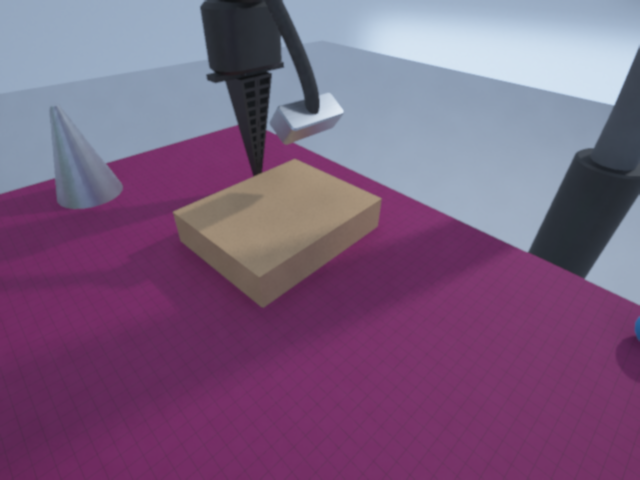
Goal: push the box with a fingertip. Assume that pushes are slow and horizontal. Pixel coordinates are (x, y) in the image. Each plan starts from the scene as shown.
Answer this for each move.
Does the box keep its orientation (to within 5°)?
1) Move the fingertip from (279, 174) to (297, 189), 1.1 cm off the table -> No
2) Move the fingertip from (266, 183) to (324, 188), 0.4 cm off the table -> No
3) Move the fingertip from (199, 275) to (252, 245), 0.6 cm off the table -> Yes
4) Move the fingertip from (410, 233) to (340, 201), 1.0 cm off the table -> No
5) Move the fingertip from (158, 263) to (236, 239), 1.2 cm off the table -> Yes
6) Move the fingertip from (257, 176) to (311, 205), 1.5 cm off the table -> No
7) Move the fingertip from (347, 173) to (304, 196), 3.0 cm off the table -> Yes
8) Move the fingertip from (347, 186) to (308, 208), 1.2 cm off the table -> Yes
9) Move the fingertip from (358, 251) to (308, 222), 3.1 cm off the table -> Yes
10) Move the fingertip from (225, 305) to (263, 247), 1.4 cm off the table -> Yes
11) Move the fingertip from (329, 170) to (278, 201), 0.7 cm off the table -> No
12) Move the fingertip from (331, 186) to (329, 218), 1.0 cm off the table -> No
